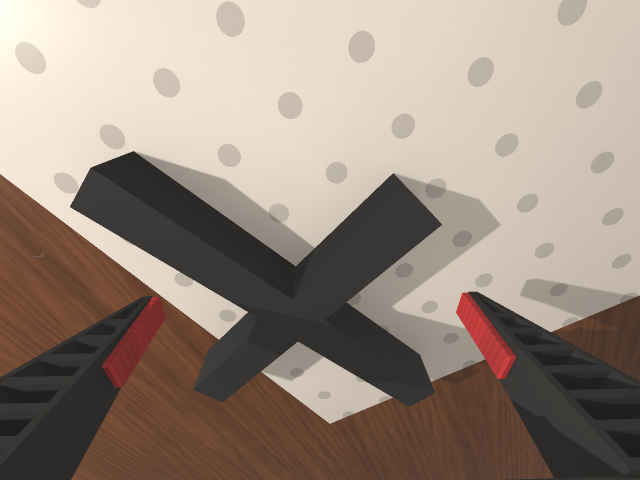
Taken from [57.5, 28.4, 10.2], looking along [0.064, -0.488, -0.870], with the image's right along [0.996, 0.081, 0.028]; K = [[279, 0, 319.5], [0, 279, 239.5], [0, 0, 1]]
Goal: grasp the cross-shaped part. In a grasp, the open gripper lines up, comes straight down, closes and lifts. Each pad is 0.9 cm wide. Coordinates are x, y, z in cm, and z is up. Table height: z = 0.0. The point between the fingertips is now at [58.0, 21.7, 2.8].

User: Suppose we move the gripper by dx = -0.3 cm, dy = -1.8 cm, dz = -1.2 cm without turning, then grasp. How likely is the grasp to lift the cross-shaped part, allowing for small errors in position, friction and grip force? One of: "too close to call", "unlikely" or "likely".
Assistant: likely

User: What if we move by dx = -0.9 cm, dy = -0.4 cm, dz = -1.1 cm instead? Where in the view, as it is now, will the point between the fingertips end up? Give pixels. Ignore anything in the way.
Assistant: [289, 291]

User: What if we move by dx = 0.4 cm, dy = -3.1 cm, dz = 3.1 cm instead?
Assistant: [318, 451]

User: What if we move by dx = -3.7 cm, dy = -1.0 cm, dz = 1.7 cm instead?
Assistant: [191, 360]

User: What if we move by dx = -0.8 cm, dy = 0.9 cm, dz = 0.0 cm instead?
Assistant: [289, 282]
